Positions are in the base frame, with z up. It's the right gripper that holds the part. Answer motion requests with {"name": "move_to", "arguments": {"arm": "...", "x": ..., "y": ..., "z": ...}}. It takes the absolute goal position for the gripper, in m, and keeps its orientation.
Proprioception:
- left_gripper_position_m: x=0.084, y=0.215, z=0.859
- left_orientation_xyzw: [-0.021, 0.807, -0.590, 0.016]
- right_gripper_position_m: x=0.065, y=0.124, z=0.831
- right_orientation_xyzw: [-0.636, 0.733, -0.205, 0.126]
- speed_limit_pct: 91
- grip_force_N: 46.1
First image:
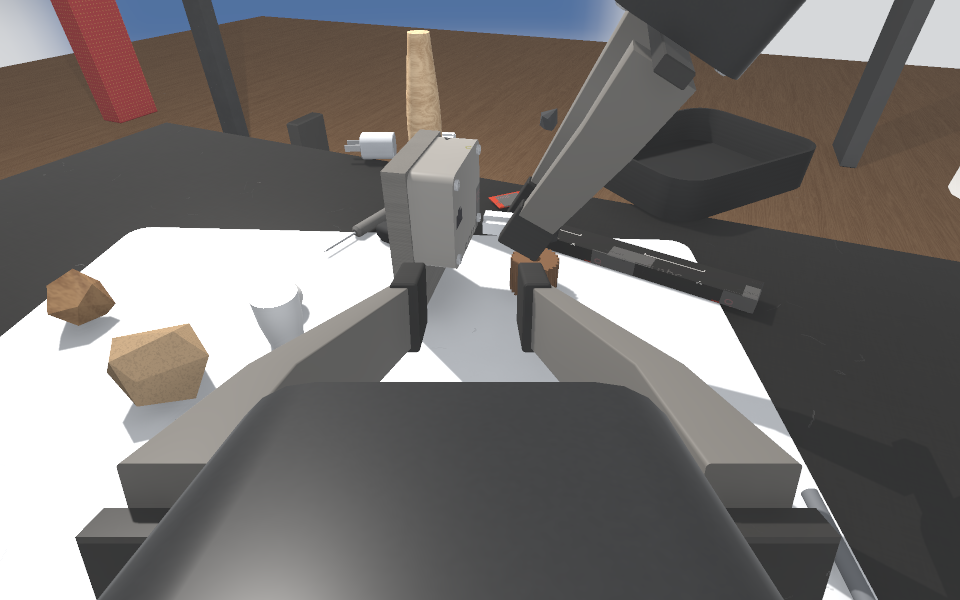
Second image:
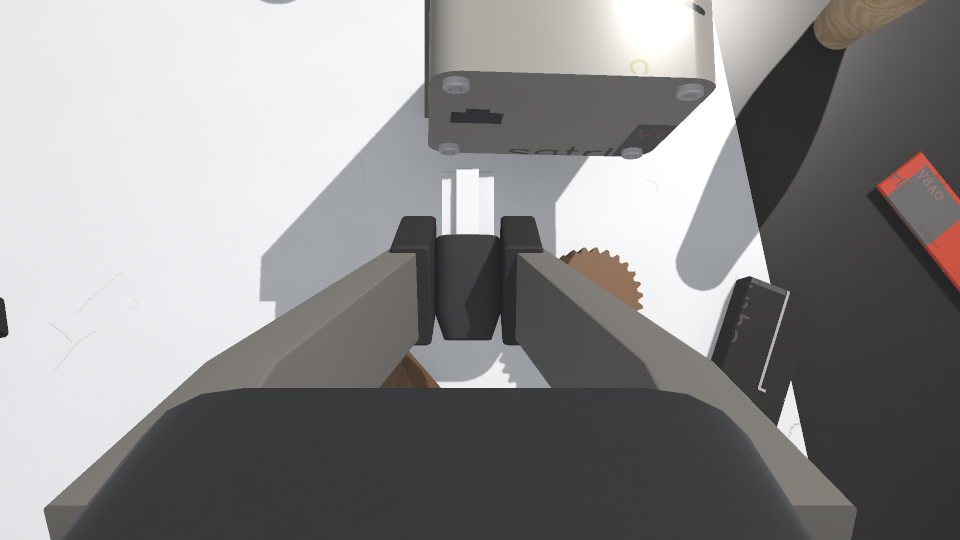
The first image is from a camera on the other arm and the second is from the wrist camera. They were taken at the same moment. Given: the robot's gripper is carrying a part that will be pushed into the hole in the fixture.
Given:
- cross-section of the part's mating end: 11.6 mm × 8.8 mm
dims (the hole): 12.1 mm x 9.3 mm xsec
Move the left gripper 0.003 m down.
{"name": "move_to", "arguments": {"arm": "left", "x": 0.084, "y": 0.215, "z": 0.856}}
